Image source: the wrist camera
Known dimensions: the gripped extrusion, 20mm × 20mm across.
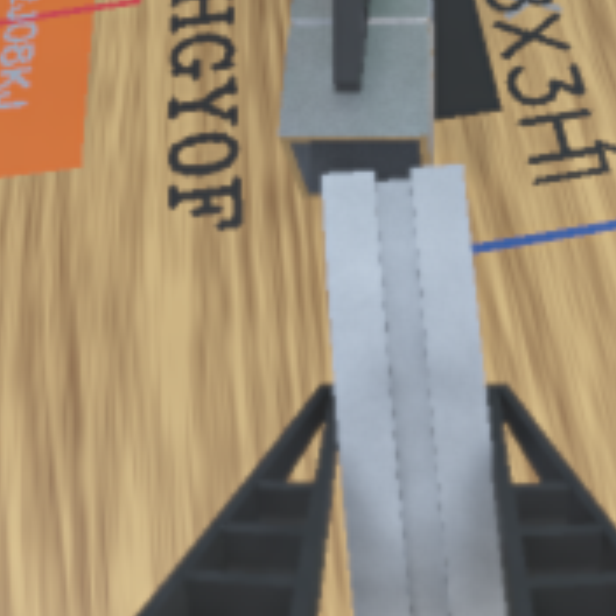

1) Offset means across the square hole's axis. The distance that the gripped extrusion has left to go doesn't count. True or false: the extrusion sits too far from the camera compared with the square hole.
False
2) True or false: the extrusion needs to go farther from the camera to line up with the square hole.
True
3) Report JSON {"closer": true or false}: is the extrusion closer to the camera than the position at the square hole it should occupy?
{"closer": true}
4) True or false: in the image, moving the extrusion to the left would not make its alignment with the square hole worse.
True
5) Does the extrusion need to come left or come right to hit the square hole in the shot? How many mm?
Left, 5.4 mm
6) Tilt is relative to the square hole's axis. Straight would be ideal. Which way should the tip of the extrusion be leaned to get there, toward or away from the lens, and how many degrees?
Away from the lens, 8°
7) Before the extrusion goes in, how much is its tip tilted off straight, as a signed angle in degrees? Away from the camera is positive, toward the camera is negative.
-8°
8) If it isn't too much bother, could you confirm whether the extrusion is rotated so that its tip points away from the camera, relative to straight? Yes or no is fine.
No
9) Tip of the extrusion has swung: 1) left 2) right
1
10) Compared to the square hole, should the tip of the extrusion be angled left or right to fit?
Right.
